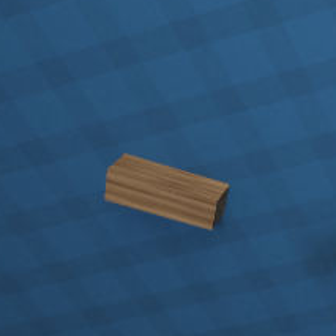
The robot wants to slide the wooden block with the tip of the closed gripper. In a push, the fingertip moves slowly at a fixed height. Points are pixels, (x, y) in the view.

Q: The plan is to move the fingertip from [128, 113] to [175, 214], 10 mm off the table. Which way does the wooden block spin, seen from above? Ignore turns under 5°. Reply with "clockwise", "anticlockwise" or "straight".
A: anticlockwise
